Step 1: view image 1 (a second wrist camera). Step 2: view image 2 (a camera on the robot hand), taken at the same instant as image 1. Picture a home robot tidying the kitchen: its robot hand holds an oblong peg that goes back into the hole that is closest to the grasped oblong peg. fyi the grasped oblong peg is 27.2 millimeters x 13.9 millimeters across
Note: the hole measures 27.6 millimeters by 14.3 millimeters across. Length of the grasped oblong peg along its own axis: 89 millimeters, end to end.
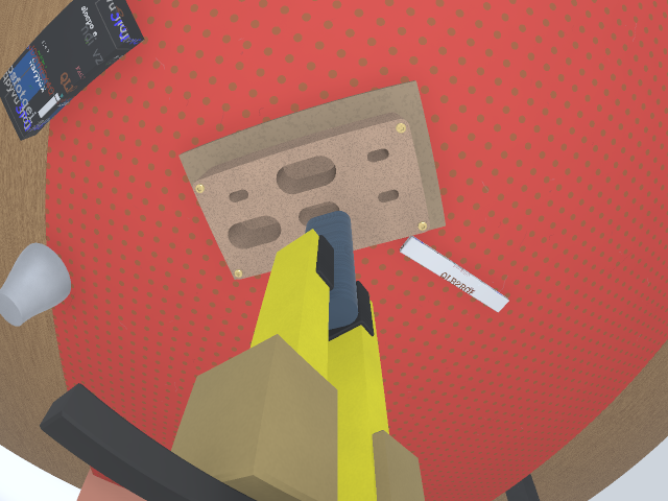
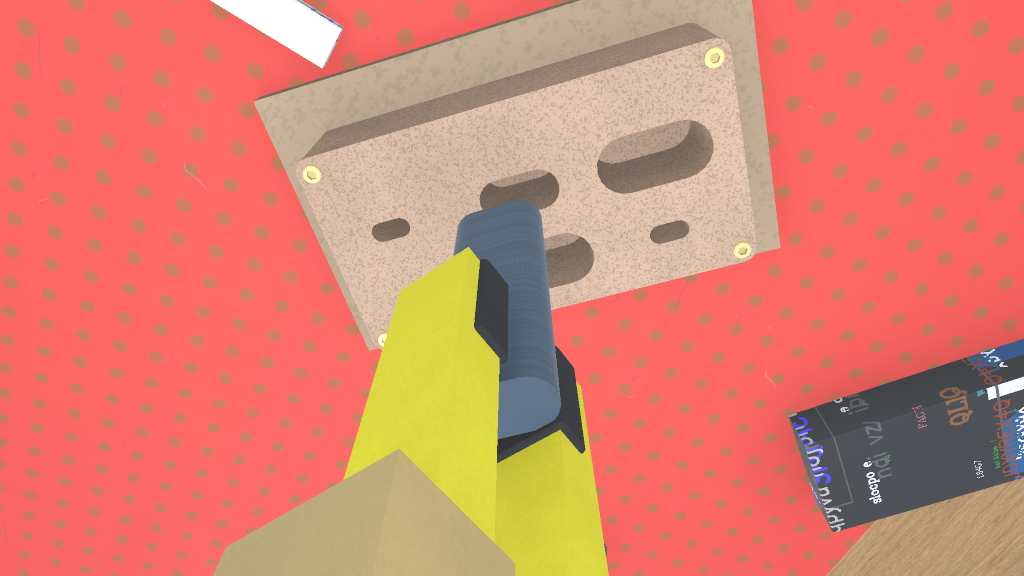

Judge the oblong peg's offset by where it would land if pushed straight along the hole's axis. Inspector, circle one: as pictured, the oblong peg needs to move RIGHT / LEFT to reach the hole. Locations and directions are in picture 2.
Right
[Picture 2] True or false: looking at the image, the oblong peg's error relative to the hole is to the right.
False
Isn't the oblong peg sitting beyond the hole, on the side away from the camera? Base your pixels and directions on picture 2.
Yes
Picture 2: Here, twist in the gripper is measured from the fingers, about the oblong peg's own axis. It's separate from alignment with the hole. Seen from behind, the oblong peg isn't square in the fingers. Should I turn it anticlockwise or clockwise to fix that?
anticlockwise
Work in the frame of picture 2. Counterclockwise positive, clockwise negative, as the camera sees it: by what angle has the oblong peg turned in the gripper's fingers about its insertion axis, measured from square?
-17.9°
